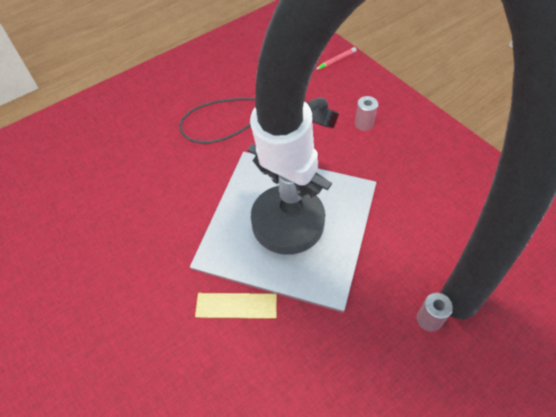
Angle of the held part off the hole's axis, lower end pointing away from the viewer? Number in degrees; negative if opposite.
2

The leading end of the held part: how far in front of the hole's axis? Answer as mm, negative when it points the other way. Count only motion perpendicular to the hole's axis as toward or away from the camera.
-0.2

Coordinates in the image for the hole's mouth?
x=291, y=204

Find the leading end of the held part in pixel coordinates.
x=291, y=193

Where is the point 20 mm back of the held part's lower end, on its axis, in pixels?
x=291, y=185

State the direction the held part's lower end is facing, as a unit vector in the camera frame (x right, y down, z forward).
[0.04, 0.53, 0.85]

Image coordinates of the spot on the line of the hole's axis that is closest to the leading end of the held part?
x=291, y=193

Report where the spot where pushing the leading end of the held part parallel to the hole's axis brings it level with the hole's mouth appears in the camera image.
x=291, y=204
